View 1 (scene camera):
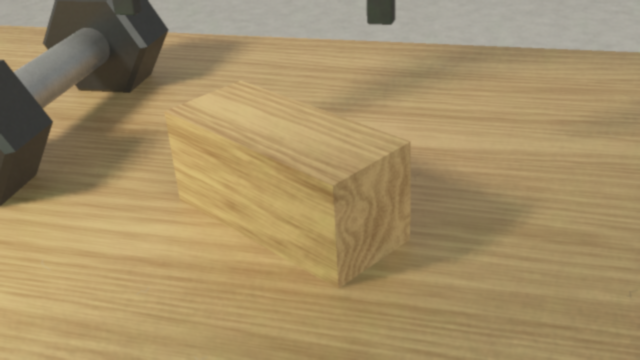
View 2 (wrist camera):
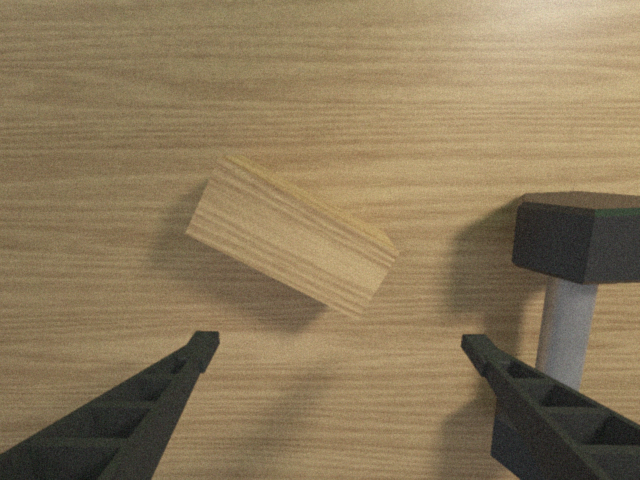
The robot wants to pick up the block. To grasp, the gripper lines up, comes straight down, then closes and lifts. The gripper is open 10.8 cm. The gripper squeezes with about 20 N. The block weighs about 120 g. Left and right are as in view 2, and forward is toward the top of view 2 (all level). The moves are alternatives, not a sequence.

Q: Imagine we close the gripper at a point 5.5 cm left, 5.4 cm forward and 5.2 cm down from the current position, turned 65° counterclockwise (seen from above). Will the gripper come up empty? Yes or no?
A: No

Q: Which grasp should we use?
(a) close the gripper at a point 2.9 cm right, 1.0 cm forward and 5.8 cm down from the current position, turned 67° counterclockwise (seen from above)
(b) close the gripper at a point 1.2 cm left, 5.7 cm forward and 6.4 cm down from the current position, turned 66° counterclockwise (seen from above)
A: (b)

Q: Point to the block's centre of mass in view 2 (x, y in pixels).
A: [296, 232]
